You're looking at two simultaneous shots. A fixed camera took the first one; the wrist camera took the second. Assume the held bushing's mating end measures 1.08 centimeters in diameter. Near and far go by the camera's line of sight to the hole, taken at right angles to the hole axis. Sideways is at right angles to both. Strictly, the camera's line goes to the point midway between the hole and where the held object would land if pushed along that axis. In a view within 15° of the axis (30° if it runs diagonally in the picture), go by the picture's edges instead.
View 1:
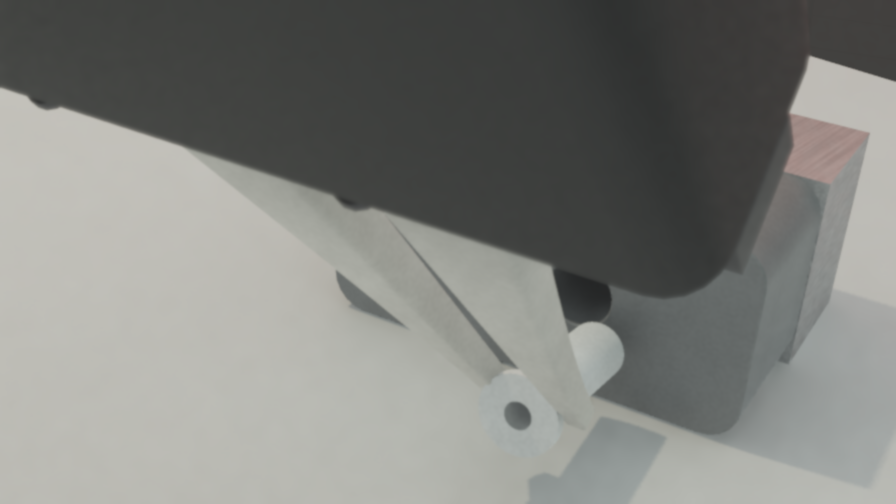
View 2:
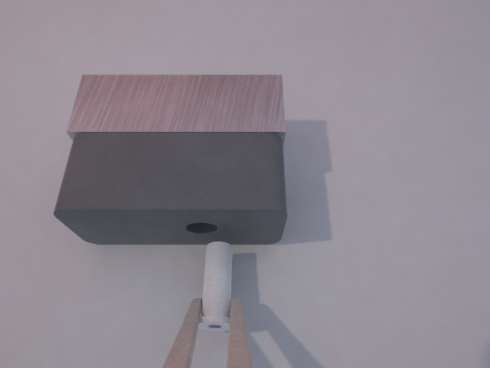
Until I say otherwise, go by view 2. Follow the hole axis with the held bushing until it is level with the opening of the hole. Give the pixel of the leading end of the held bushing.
(220, 234)

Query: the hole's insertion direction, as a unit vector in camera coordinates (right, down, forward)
[0.00, -0.88, 0.47]

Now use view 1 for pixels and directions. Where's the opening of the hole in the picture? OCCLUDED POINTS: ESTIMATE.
(578, 294)

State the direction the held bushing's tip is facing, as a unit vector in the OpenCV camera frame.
[0.50, -0.27, 0.82]

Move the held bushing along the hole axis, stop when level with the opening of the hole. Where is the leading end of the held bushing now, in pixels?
(608, 337)

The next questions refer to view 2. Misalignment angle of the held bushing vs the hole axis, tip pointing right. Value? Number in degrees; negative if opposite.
1.4

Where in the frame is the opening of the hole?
(202, 229)

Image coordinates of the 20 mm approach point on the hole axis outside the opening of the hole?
(199, 278)

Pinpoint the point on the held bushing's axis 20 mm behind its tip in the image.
(216, 294)

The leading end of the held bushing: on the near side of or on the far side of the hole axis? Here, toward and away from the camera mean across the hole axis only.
far side

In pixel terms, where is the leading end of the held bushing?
(219, 247)

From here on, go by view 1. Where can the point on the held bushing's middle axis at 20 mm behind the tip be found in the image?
(548, 389)

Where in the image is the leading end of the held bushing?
(596, 350)

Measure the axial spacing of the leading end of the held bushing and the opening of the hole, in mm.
5.5

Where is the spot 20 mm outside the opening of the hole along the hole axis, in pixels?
(530, 341)

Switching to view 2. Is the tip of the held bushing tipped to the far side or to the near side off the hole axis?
far side

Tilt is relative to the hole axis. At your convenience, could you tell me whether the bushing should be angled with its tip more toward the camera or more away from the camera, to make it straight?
Toward

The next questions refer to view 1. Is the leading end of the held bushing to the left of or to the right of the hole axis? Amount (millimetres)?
9.4 mm right

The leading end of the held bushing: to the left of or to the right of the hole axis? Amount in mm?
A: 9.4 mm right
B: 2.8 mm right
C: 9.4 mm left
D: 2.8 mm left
A
